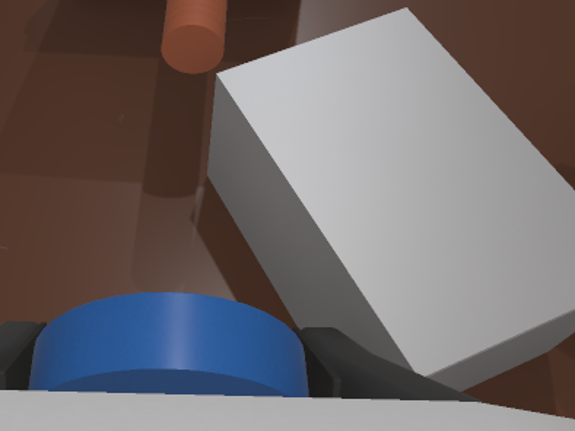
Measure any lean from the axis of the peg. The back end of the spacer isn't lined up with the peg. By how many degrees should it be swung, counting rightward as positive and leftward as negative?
-4°

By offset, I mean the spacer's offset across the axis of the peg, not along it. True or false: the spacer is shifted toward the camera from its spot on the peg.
False

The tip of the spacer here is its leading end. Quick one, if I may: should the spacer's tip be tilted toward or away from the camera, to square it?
Toward

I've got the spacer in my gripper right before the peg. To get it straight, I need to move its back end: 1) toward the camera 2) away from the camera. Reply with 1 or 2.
2

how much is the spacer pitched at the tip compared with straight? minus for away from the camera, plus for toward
-5°

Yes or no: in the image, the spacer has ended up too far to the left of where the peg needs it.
No

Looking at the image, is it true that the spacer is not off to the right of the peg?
No
